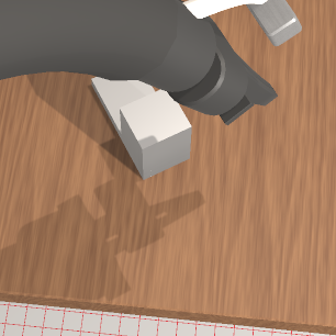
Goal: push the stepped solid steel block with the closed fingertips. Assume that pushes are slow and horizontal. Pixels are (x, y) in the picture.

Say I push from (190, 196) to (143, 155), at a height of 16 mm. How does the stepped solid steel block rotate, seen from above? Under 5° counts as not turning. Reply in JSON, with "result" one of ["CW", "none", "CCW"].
{"result": "CW"}
